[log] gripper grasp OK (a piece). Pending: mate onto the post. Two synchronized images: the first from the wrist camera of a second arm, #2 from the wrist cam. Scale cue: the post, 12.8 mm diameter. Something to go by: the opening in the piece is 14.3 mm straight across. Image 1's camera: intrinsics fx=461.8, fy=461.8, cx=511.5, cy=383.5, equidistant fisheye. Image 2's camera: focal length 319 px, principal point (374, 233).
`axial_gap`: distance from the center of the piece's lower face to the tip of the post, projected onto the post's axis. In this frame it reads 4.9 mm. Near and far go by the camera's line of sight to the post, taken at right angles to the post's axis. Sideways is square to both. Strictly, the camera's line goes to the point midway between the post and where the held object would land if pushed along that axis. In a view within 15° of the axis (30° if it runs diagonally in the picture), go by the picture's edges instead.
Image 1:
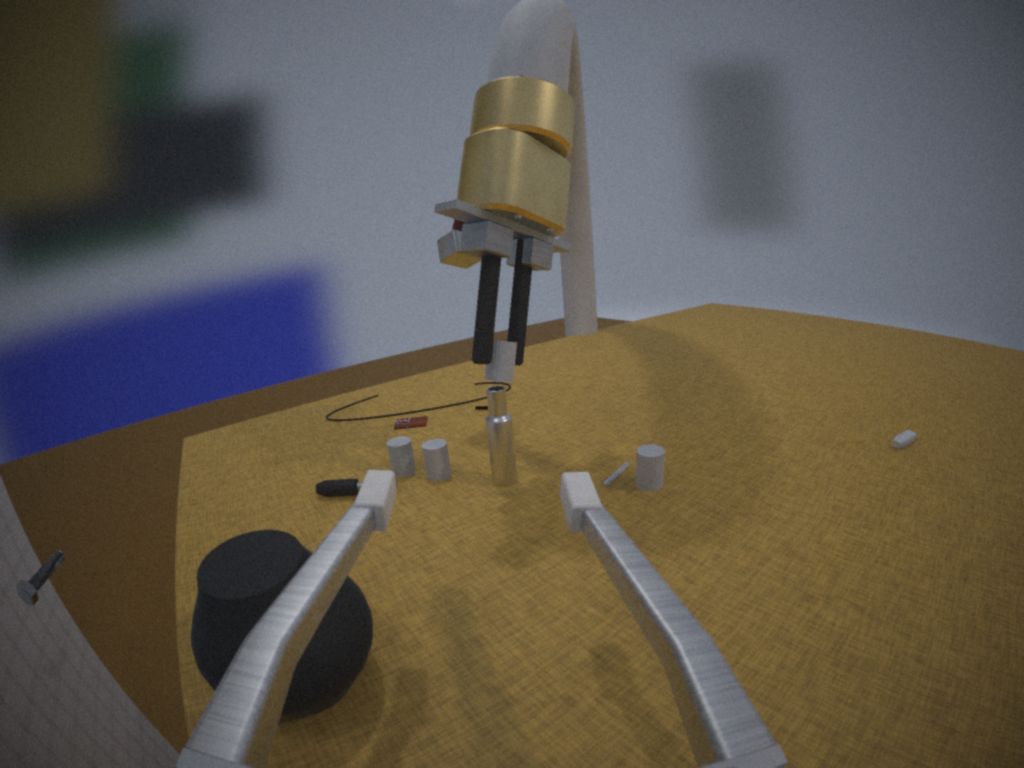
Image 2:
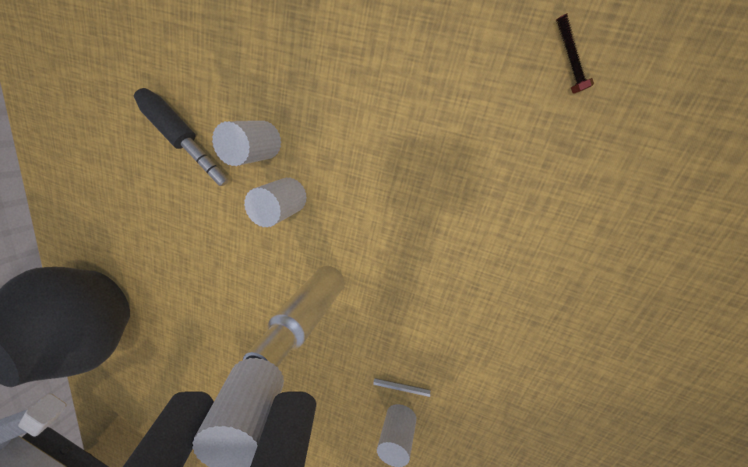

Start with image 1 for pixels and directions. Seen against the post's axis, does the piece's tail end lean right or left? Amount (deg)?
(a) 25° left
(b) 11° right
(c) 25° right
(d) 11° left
b

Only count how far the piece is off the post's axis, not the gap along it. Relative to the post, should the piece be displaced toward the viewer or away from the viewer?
Toward the viewer

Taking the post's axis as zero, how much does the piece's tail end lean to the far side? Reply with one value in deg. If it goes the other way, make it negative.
11

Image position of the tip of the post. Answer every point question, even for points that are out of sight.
(495, 388)

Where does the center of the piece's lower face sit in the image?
(498, 380)

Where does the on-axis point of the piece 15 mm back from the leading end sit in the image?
(500, 357)

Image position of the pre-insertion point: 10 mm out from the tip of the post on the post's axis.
(494, 374)

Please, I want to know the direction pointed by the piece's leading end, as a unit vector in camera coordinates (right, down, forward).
[-0.10, 0.99, 0.09]

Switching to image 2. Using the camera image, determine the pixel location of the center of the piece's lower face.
(257, 378)

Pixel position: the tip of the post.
(257, 366)

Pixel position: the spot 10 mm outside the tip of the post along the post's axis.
(239, 387)

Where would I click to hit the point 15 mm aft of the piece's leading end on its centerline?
(241, 416)

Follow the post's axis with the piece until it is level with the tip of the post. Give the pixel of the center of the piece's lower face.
(265, 369)

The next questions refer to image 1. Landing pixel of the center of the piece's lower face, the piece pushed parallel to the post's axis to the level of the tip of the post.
(499, 387)

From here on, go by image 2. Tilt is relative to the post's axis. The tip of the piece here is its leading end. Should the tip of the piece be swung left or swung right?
It should be swung right.

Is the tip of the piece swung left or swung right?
It's swung left.
